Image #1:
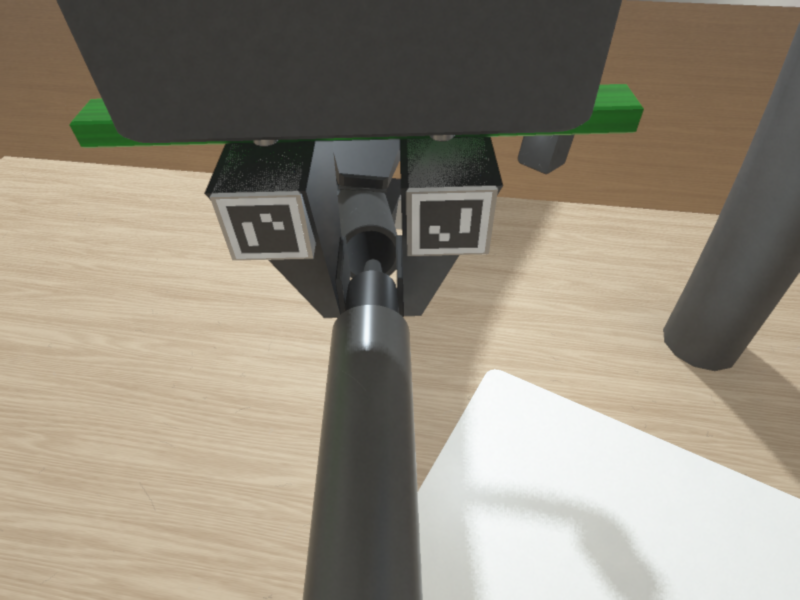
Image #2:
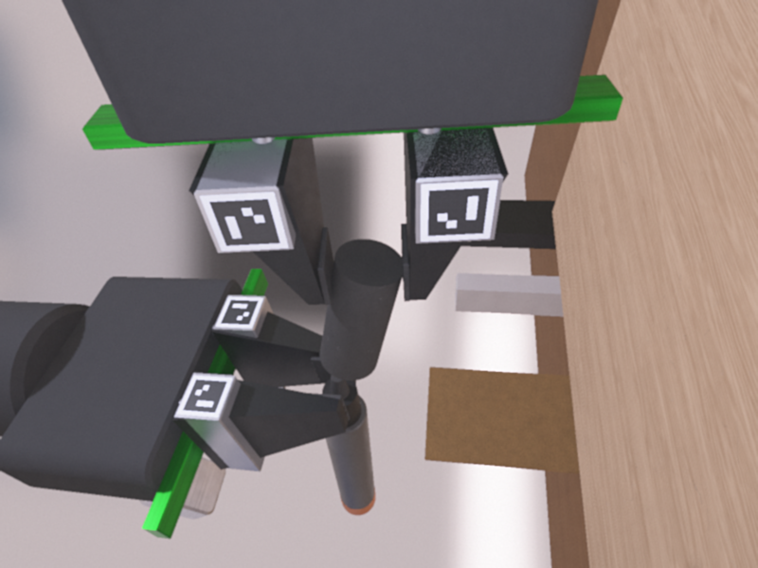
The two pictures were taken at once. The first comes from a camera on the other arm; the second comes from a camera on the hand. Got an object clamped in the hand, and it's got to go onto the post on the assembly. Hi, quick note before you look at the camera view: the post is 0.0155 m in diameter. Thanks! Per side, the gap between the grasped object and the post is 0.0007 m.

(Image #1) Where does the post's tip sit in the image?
(372, 265)
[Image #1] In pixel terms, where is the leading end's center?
(370, 255)
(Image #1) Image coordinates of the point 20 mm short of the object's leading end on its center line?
(366, 231)
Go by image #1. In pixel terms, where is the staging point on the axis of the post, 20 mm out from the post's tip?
(374, 228)
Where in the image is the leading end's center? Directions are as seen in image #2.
(348, 356)
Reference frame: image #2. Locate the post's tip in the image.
(337, 376)
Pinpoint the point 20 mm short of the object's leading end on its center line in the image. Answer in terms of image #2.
(357, 319)
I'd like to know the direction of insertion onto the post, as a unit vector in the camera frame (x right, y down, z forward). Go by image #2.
[0.03, 0.66, 0.75]
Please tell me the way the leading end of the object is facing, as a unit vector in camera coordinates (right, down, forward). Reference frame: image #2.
[-0.18, 0.71, 0.68]
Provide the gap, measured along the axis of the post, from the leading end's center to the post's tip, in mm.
12.4 mm
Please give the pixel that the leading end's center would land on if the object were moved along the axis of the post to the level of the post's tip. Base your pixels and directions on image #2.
(351, 374)
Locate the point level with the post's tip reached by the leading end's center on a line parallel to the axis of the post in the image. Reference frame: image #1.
(369, 279)
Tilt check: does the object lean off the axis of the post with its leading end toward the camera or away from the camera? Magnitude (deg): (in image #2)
Toward, 2.5 degrees
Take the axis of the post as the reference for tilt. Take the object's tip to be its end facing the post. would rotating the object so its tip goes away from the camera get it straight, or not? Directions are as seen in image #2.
yes
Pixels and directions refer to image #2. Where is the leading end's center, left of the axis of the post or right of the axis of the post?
Right
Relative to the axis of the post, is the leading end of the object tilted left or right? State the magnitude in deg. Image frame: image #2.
Left, 12.5 degrees
